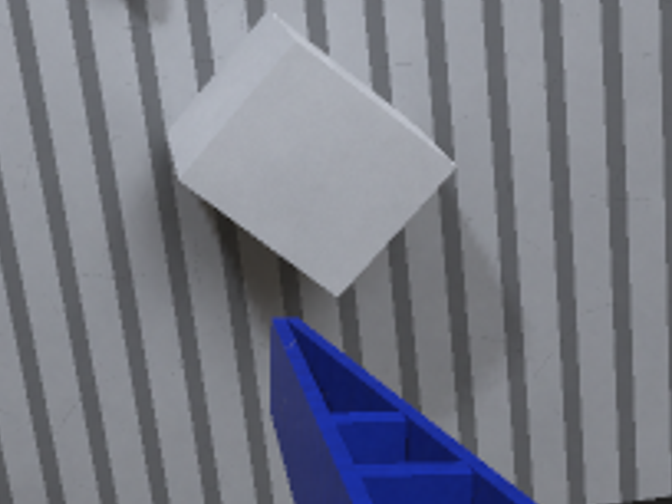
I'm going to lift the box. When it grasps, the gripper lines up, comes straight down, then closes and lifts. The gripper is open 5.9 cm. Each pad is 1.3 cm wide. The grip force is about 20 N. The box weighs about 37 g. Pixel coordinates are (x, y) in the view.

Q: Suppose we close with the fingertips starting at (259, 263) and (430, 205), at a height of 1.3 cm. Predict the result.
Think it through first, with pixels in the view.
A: Way in: clear.
The fingers overlap it by 3.2 cm from their tips.
They meet a corner or a slope.
That's too steep for friction to hold.
Answer: It slips out as the fingers close.
